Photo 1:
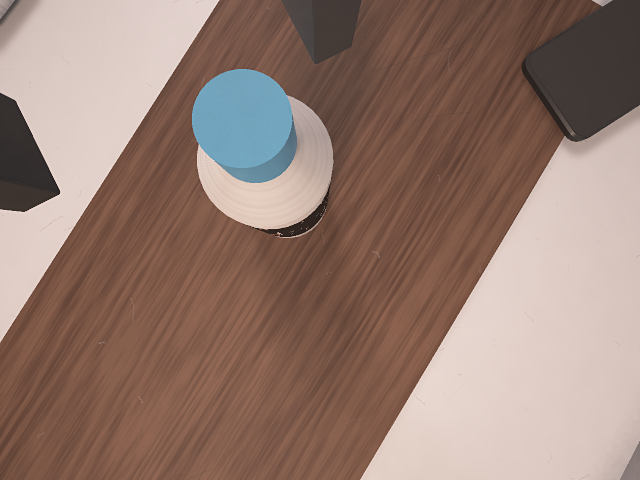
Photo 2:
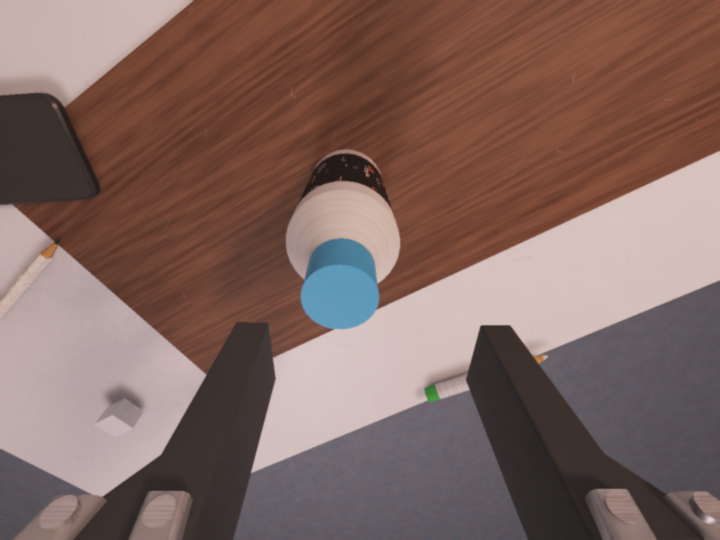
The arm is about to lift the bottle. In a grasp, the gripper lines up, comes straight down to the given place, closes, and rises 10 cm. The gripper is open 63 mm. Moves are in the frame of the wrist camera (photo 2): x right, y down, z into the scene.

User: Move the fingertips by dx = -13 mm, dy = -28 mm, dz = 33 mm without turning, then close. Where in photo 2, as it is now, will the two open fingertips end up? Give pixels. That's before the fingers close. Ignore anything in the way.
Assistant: [262, 264] and [413, 266]

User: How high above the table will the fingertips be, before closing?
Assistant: 124 mm

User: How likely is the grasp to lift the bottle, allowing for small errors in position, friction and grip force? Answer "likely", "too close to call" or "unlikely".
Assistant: likely

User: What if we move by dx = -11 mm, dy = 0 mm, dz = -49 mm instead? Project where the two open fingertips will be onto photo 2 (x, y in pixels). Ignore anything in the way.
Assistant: [120, 431] and [509, 432]

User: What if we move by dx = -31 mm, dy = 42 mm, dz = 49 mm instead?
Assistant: [233, 415] and [368, 416]

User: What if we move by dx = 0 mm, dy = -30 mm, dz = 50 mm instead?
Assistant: [301, 259] and [435, 262]

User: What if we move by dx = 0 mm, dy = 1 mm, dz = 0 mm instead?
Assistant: [272, 354] and [472, 356]

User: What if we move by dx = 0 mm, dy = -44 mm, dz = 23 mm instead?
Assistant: [288, 223] and [451, 226]

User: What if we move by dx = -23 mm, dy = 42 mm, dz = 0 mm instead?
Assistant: [197, 487] and [399, 486]

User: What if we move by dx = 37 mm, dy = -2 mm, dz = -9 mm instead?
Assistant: [393, 354] and [609, 356]

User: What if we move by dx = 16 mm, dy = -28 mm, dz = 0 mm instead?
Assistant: [323, 264] and [522, 267]
